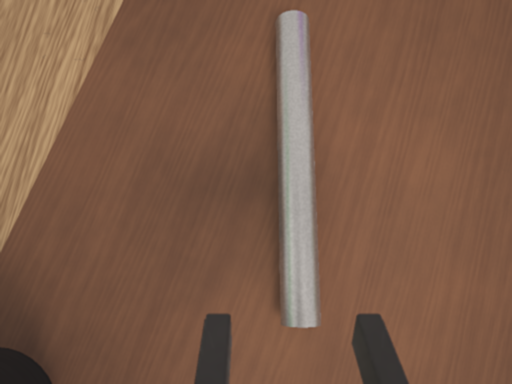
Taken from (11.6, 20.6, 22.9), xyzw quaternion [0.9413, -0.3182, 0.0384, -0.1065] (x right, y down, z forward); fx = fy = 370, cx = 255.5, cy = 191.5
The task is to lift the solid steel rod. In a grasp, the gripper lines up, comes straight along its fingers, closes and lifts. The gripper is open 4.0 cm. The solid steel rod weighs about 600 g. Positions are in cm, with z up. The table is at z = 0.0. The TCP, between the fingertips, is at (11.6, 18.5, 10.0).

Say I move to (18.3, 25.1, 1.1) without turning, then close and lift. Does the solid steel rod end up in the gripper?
Yes

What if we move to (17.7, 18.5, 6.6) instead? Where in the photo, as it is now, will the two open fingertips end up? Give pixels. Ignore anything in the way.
(347, 229) and (437, 229)

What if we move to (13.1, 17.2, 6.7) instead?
(285, 321) and (381, 321)

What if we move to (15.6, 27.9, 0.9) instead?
(201, 143) and (265, 143)

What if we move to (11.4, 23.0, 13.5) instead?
(113, 205) and (268, 205)

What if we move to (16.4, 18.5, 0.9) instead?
(307, 254) and (375, 254)
